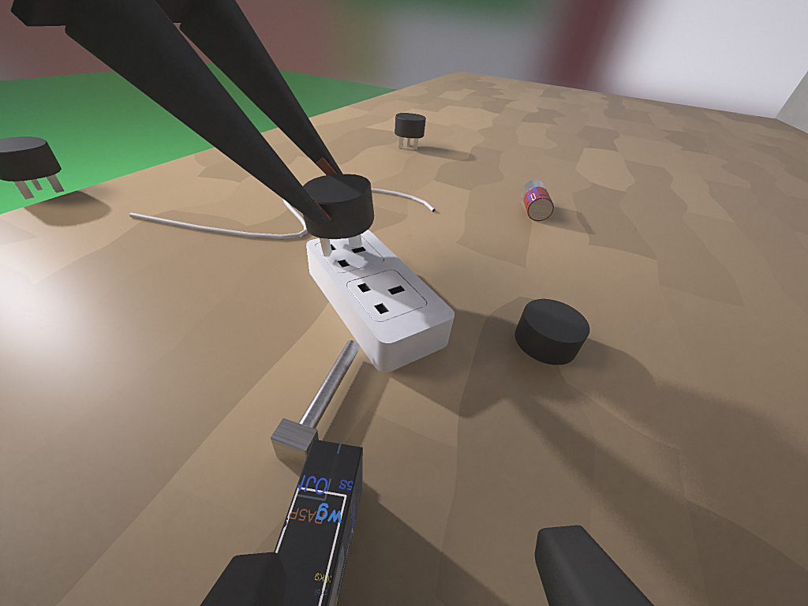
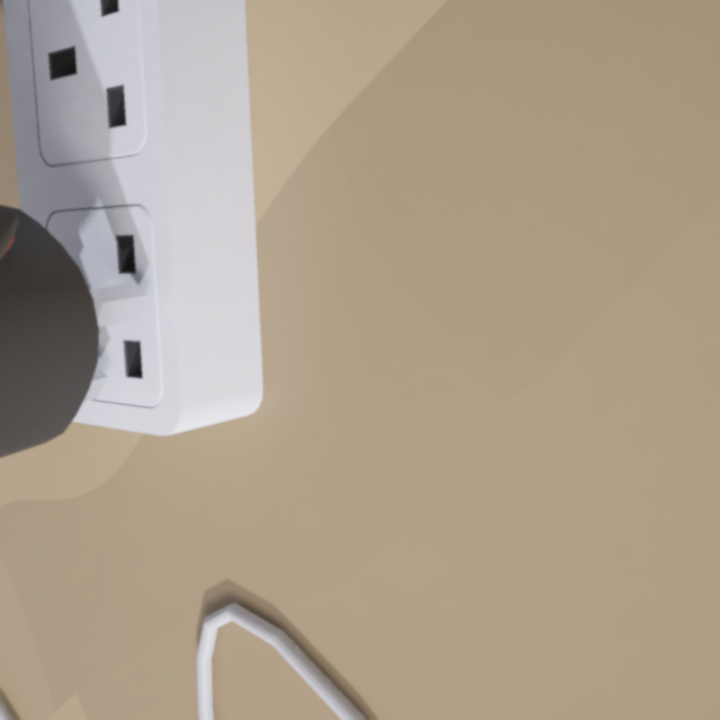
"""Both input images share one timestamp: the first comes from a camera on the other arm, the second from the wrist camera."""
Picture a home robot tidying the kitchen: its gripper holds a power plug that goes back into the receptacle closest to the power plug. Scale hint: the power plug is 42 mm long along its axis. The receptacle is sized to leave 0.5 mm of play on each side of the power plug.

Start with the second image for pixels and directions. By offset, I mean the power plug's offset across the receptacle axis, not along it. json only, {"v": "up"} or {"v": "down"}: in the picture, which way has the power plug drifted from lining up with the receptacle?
{"v": "down"}

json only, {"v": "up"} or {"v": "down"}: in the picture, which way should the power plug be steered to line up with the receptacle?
{"v": "up"}

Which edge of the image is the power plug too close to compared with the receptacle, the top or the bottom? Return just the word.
bottom

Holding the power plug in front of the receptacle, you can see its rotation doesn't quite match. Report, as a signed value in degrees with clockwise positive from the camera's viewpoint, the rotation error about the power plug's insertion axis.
+39 degrees

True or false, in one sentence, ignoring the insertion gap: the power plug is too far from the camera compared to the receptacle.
False, it is not too far from the camera.

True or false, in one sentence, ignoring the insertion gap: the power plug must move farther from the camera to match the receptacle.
True, it must move farther from the camera.

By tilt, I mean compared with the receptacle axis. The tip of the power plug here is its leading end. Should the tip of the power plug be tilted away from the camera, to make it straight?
No

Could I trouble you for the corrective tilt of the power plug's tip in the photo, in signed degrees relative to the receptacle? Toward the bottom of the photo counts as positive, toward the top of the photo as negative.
+4°

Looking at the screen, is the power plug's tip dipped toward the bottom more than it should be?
No

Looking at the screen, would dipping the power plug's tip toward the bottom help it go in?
Yes
